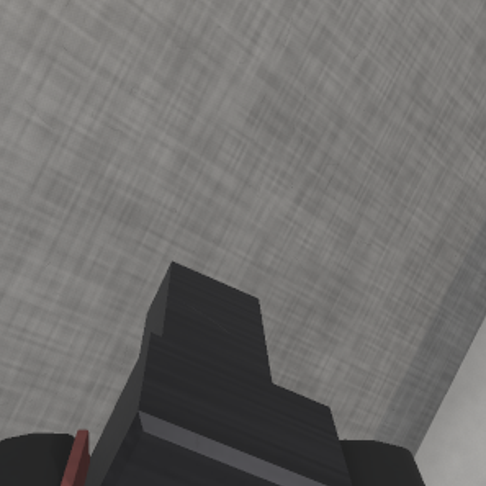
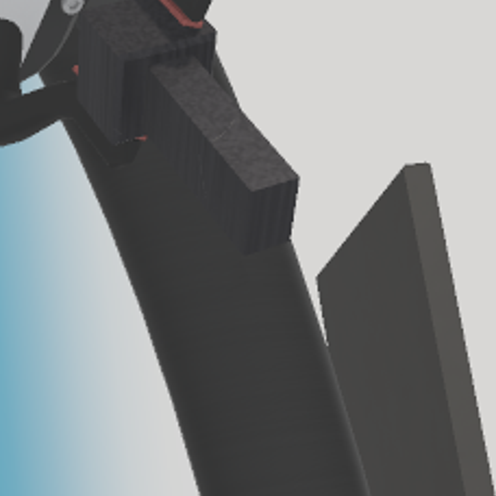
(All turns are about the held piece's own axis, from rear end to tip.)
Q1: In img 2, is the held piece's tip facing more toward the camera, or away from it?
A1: Toward

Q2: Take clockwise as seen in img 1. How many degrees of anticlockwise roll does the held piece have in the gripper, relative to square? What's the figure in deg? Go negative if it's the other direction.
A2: -24

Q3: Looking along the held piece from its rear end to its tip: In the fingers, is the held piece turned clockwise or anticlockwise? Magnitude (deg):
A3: 24 degrees clockwise

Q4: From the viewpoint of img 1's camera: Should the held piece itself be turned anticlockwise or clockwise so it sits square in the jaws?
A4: Anticlockwise

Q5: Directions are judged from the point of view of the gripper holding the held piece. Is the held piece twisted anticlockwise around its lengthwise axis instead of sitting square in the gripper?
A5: No
